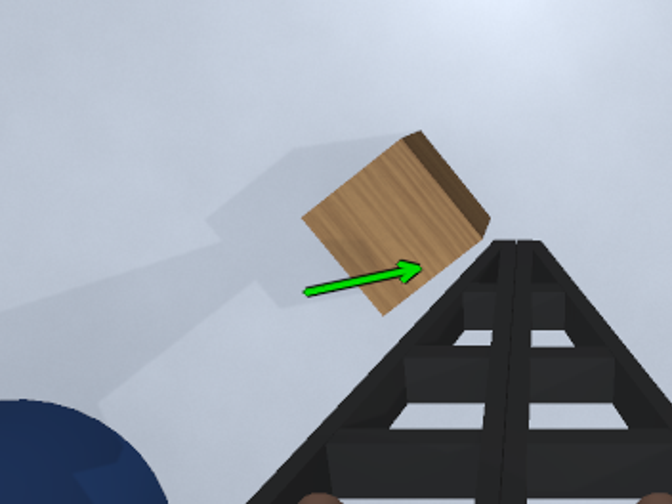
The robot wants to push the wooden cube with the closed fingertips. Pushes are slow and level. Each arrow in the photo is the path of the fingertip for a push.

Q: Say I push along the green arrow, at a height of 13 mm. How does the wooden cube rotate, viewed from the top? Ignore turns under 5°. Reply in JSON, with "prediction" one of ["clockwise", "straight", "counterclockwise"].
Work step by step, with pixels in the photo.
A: The push goes from (307, 292) to (417, 268).
In the photo, it goes mostly right.
The center of mass is at (403, 217).
The push's line passes below the center of mass.
Pushing right, below the center of mass, turns it counterclockwise.
Answer: {"prediction": "counterclockwise"}
